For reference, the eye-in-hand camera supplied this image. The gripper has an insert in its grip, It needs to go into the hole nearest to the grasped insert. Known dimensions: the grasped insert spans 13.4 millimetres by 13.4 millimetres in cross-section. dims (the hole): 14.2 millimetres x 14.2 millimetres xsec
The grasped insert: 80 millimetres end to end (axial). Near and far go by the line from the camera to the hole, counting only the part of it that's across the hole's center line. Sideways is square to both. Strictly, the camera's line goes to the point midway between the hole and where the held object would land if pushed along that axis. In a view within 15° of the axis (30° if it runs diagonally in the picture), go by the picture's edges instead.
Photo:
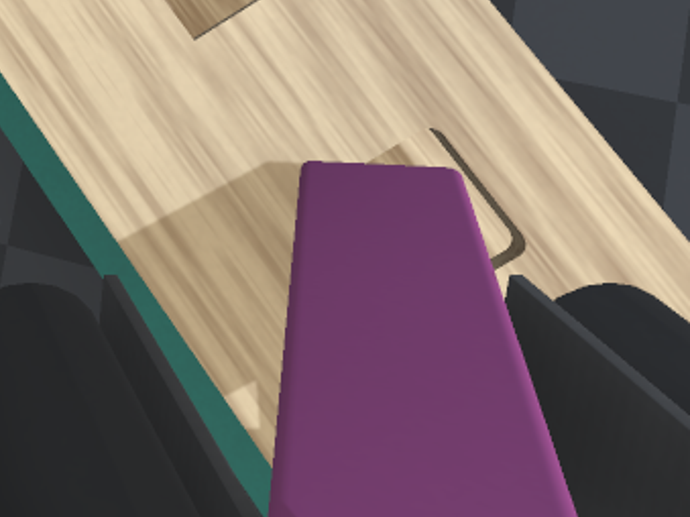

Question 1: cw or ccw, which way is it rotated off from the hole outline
cw
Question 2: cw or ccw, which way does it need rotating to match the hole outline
ccw
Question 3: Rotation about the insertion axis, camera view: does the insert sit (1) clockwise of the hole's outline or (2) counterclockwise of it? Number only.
1
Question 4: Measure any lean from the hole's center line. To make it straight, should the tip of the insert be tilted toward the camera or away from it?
The tip should be tilted 8.5° toward the camera.
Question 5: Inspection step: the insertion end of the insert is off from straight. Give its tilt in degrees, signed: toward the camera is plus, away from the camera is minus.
-8.5°
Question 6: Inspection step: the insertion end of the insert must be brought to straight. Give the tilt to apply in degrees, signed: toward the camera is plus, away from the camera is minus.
8.5°
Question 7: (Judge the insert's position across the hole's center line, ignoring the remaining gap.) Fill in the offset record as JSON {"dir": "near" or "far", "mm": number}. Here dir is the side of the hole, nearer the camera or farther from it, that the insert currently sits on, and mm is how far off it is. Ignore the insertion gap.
{"dir": "near", "mm": 4.8}
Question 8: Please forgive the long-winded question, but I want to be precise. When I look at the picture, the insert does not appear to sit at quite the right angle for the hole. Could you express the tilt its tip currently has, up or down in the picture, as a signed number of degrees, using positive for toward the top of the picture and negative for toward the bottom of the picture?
+15.7°
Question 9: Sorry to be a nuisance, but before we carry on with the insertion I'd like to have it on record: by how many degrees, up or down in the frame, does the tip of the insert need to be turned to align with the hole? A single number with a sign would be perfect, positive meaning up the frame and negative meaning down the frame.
-15.7°
